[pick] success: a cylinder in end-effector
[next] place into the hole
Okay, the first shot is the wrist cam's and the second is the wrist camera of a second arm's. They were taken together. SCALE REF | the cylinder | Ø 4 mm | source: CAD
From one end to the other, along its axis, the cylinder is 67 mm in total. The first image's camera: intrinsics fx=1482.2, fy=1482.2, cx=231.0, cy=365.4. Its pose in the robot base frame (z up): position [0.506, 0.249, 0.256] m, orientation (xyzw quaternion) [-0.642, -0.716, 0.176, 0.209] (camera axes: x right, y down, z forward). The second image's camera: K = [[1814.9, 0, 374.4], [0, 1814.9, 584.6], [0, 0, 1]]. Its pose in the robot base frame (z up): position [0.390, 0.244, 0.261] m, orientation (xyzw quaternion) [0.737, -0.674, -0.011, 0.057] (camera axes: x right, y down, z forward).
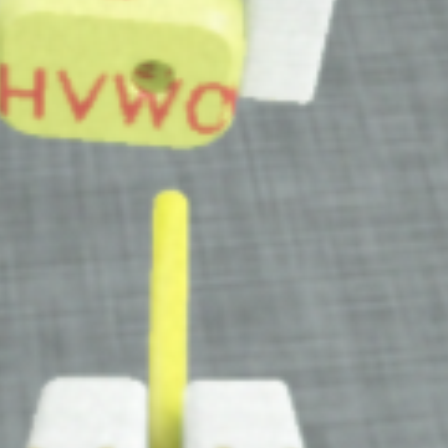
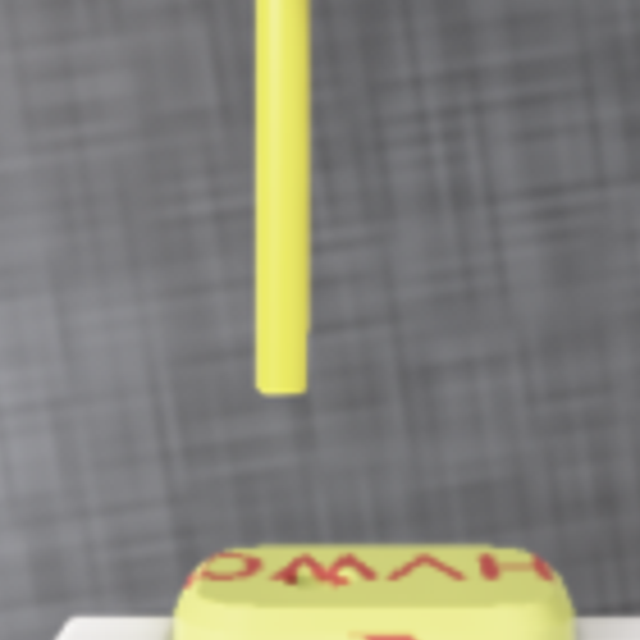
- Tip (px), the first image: (170, 204)
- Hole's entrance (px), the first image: (152, 79)
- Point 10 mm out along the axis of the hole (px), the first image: (151, 131)
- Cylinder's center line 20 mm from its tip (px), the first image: (168, 314)
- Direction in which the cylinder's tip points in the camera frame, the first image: [-0.02, -0.72, 0.70]
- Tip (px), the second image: (283, 388)
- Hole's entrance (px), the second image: (317, 577)
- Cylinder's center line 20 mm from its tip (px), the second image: (283, 144)
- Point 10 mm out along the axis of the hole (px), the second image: (316, 457)
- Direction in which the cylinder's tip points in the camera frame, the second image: [-0.02, 0.95, 0.32]
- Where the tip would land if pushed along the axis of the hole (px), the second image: (285, 555)
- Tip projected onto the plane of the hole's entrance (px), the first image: (170, 128)
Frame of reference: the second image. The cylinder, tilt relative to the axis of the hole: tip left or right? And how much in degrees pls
1° left
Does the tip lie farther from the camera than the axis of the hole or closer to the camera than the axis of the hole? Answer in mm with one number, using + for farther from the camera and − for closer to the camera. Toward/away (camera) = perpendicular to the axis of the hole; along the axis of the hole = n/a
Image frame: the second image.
7.9
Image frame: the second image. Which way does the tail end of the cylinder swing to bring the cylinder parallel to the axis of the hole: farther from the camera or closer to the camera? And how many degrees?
4° farther
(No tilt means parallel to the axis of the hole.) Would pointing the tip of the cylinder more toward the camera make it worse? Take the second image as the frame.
No
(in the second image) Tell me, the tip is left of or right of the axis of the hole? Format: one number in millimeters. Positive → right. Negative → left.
-2.7
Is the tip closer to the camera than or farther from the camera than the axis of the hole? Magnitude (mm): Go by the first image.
8.1 mm farther
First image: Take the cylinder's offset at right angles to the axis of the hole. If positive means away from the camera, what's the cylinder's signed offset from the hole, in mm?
+8.1 mm
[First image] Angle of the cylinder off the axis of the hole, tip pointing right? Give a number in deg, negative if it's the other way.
1
